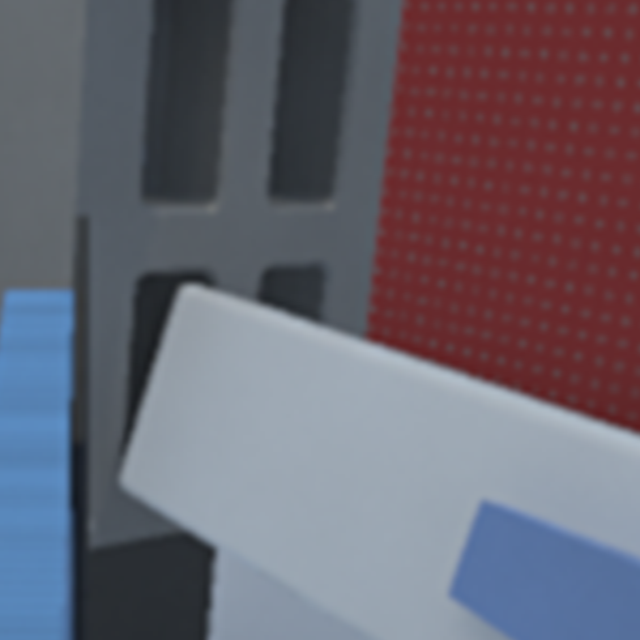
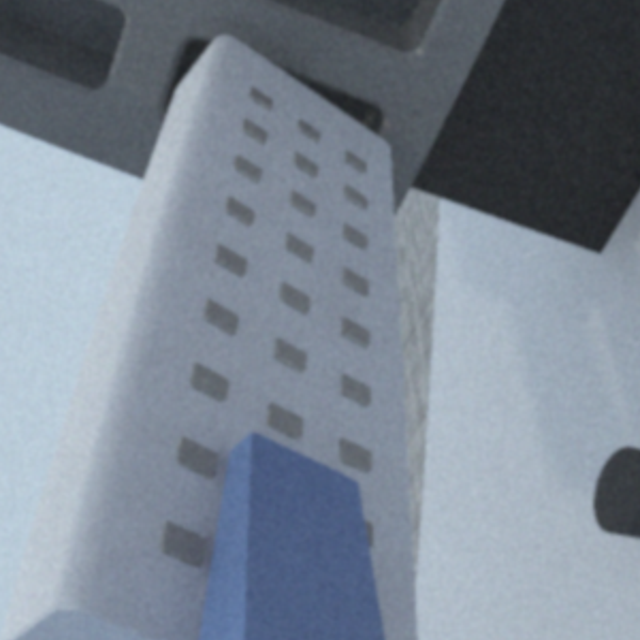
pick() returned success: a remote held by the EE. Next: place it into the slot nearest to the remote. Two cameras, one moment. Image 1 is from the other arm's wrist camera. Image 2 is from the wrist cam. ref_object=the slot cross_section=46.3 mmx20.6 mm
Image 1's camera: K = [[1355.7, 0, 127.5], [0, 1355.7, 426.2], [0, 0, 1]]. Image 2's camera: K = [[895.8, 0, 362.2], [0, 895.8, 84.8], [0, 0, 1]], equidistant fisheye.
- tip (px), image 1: [185, 395]
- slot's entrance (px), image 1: [169, 380]
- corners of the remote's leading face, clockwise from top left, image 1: [181, 281], [253, 303], [189, 502], [116, 488]
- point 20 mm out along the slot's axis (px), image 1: [229, 402]
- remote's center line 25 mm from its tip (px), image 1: [253, 427]
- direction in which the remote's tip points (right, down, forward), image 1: [-0.51, -0.28, 0.82]
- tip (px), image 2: [284, 122]
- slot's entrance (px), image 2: [272, 115]
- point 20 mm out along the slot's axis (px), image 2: [265, 157]
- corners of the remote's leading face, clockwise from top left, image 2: [222, 28], [395, 147], [339, 205], [170, 95]
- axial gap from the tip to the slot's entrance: 4 mm
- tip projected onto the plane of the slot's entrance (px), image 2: [285, 114]
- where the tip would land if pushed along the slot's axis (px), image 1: [173, 390]
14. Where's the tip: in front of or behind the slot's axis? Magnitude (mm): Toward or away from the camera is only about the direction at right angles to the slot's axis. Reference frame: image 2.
1 mm in front
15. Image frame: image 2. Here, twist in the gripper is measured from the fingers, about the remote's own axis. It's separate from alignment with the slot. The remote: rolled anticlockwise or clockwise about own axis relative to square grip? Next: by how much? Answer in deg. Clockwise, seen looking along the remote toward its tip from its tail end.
0.0°
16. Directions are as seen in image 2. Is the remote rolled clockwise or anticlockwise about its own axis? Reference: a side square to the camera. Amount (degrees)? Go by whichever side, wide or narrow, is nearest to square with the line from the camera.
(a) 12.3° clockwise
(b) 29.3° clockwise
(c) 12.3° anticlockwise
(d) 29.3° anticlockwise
b
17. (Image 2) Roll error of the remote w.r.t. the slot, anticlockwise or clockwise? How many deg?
15.3° clockwise
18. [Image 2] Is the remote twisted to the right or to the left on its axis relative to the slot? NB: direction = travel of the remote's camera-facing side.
right
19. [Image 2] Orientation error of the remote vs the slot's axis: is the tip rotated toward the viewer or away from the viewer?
toward
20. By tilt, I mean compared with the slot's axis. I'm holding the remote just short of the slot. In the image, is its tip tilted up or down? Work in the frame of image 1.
Up
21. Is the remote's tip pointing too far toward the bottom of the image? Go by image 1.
No
